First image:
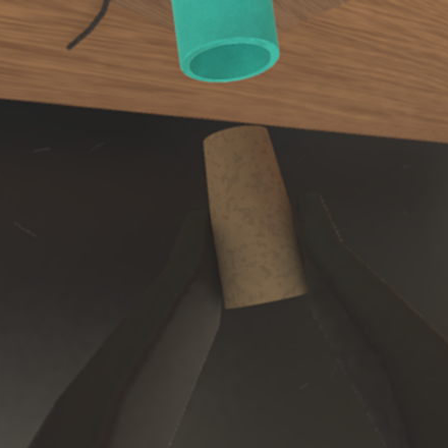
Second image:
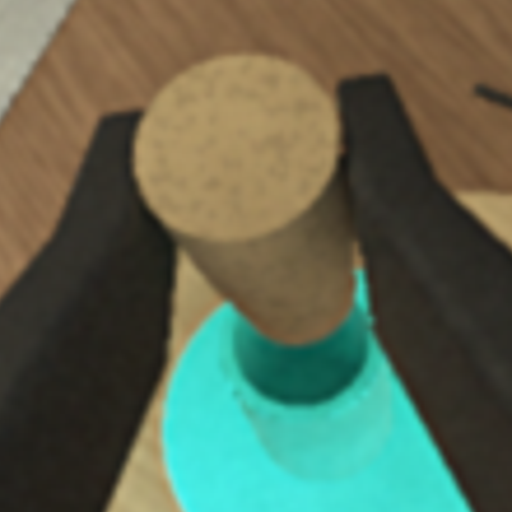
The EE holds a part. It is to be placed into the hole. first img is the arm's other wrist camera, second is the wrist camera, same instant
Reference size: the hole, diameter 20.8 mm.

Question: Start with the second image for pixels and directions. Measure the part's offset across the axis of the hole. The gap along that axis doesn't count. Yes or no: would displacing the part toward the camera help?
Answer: Yes

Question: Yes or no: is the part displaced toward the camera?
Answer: No

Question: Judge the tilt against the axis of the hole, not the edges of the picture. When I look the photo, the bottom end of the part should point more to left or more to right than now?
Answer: left

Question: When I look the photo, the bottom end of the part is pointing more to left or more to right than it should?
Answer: right
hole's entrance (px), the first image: [230, 62]
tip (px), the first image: [235, 137]
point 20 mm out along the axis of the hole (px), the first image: [241, 139]
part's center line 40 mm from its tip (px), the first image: [266, 292]
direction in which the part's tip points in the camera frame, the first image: [-0.19, -0.98, 0.07]
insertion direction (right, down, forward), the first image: [-0.14, -0.99, 0.07]
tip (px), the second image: [297, 285]
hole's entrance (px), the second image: [300, 339]
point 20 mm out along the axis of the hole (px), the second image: [286, 292]
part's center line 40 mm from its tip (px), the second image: [237, 152]
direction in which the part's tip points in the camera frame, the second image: [0.20, 0.43, 0.88]
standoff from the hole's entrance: 18.7 mm
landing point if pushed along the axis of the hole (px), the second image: [309, 330]
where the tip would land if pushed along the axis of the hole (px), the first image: [225, 65]
